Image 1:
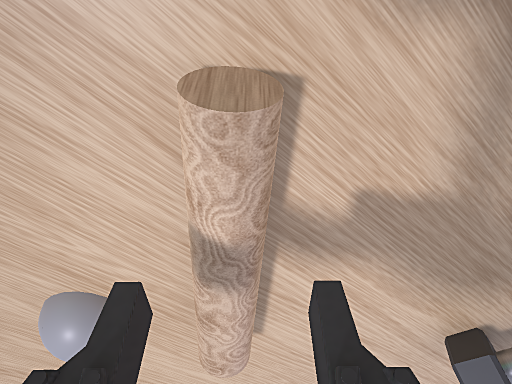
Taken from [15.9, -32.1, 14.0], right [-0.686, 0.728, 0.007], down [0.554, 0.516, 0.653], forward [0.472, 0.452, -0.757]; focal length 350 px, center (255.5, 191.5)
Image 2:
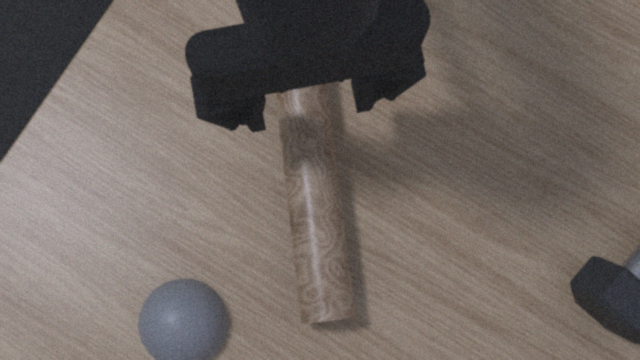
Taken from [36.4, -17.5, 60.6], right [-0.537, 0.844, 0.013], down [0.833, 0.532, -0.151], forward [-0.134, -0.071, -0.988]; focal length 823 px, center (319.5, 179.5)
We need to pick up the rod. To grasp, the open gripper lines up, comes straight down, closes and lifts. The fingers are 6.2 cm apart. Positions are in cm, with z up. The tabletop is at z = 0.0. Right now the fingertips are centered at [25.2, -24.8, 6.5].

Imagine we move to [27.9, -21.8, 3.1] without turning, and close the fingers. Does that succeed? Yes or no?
No

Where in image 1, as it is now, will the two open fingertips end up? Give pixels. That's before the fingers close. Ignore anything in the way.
[183, 283] and [300, 282]

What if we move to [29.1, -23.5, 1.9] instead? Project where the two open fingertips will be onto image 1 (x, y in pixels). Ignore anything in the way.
[148, 261] and [261, 261]

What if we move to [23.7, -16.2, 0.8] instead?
[307, 257] and [411, 256]
